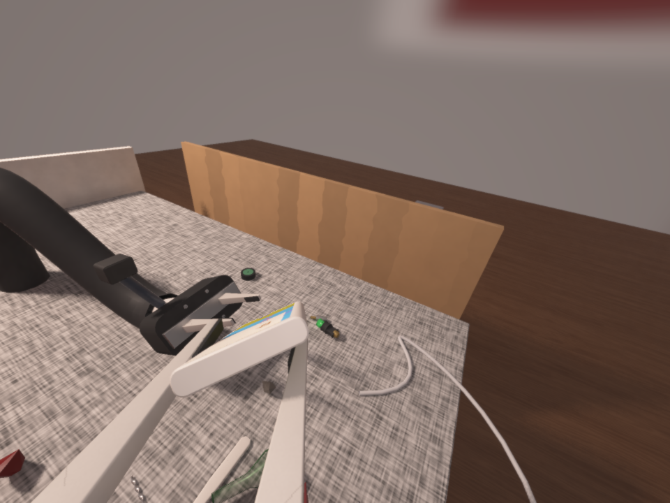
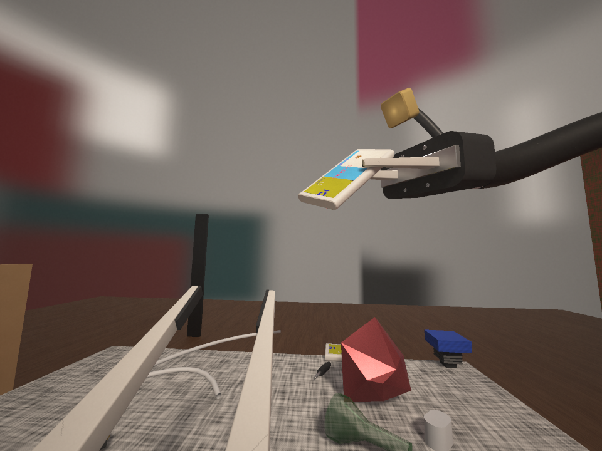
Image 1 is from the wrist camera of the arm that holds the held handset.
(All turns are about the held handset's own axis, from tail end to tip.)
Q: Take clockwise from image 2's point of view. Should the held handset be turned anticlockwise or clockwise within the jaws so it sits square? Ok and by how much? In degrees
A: anticlockwise, 26°
